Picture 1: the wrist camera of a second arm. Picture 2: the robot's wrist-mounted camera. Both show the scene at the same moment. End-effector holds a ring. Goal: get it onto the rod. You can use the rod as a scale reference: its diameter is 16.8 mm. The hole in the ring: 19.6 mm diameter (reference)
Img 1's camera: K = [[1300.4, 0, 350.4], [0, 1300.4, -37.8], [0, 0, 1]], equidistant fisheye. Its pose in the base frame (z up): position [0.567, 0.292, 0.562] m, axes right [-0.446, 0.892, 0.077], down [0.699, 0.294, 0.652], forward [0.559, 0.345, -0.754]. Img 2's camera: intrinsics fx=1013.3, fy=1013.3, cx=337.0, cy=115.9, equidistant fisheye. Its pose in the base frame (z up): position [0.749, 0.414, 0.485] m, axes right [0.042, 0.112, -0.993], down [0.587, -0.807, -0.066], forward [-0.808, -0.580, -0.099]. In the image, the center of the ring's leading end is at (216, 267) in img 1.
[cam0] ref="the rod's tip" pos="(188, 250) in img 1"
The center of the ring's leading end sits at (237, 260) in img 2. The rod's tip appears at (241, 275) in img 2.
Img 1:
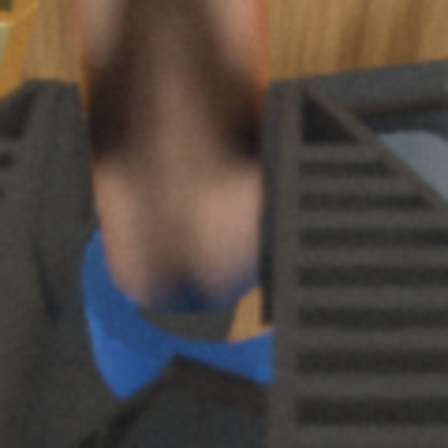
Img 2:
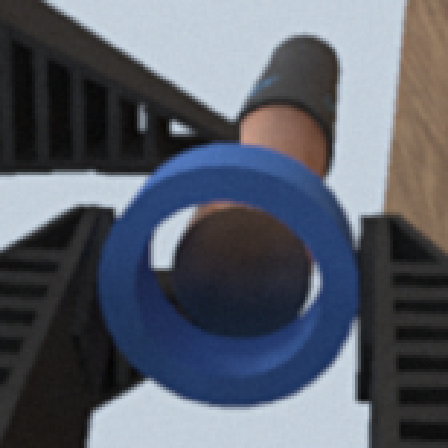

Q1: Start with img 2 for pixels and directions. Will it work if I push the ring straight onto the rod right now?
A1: Not yet. Shift the ring 2.5 mm away from the camera. Then slide it straight on.
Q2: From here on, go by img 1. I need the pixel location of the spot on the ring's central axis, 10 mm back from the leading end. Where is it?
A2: (220, 328)
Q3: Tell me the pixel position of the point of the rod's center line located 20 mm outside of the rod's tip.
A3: (199, 369)
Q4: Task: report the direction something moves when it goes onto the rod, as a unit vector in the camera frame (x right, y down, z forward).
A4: [0.03, -0.82, -0.57]
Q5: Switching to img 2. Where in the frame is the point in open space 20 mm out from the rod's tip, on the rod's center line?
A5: (220, 345)
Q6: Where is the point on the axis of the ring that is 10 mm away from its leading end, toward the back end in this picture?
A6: (226, 291)
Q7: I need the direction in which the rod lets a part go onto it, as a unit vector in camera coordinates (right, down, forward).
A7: [0.01, -0.19, 0.98]
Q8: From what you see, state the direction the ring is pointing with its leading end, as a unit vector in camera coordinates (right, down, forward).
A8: [0.01, -0.19, 0.98]
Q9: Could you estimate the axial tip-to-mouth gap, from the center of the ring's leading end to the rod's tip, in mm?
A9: 2.2
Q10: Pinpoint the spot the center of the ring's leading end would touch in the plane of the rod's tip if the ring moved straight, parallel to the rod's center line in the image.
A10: (239, 253)
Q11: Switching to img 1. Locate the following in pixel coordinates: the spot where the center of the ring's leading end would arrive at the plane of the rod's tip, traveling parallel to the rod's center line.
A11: (215, 252)
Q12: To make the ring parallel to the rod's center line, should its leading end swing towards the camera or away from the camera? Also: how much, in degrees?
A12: 0.1 degrees away
